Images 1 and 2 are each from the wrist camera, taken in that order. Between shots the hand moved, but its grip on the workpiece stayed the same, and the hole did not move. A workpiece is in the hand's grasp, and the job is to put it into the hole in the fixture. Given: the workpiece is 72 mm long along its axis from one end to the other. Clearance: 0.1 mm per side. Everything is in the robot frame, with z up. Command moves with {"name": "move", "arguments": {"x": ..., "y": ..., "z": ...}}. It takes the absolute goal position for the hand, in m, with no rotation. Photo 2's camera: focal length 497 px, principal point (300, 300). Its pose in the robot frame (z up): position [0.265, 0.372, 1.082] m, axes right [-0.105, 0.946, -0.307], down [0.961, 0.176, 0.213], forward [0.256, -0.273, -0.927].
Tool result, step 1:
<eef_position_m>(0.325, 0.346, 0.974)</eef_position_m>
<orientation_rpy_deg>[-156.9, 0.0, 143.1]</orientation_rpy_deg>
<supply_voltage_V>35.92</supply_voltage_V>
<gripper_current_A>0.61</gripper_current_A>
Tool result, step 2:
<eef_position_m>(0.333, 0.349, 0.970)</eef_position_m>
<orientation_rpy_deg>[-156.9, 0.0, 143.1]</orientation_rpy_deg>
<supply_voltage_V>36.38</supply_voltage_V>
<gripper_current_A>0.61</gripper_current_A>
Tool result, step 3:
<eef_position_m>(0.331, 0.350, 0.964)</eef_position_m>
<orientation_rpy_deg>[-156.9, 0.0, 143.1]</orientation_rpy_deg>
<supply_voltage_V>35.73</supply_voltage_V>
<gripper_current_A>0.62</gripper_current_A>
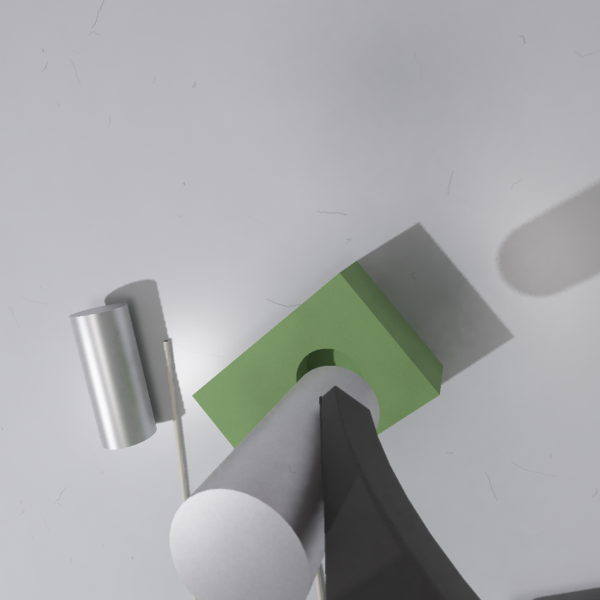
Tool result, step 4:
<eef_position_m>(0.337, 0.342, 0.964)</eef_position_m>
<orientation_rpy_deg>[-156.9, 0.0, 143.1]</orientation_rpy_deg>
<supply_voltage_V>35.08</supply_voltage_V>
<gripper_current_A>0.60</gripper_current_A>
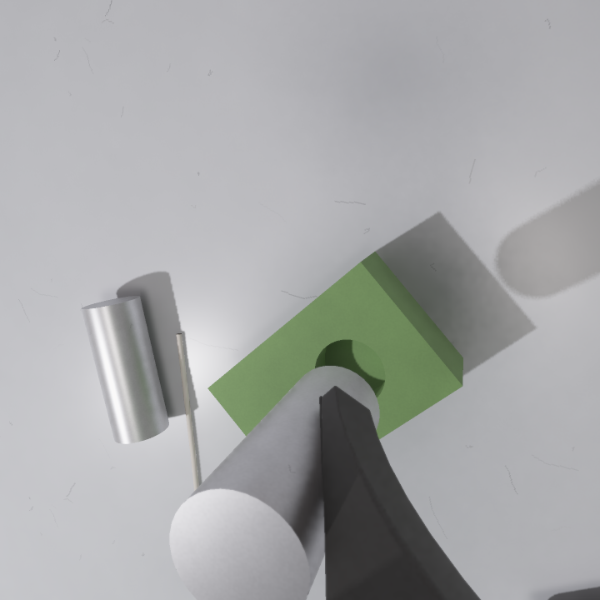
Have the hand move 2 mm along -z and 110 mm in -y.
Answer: {"name": "move", "arguments": {"x": 0.337, "y": 0.232, "z": 0.962}}

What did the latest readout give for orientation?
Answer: [-156.9, 0.0, 143.1]

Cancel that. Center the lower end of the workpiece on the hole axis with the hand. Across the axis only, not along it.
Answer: {"name": "move", "arguments": {"x": 0.343, "y": 0.338, "z": 0.964}}
